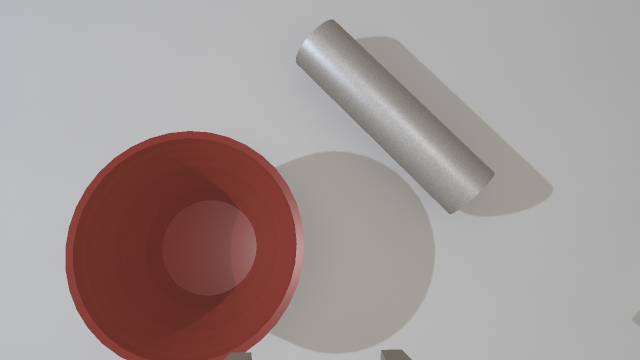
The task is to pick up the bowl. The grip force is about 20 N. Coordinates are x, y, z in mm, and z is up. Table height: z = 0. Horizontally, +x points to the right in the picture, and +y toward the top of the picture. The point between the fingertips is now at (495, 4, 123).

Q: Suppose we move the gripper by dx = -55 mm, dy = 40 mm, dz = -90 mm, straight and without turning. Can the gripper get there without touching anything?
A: Yes

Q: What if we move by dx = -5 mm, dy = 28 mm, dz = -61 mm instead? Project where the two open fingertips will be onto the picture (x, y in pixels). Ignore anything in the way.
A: (263, 251) and (345, 250)

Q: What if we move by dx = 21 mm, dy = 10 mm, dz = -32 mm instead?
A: (324, 305) and (423, 304)

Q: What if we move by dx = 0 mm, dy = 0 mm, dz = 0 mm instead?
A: (251, 356) and (380, 354)

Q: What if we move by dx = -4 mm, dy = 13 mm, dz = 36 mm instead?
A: (206, 331) and (388, 328)

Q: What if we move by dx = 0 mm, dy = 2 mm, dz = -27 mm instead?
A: (263, 331) and (368, 329)

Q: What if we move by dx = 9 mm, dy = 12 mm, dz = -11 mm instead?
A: (289, 306) and (404, 304)

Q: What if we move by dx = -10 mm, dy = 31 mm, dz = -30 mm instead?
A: (237, 243) and (336, 242)
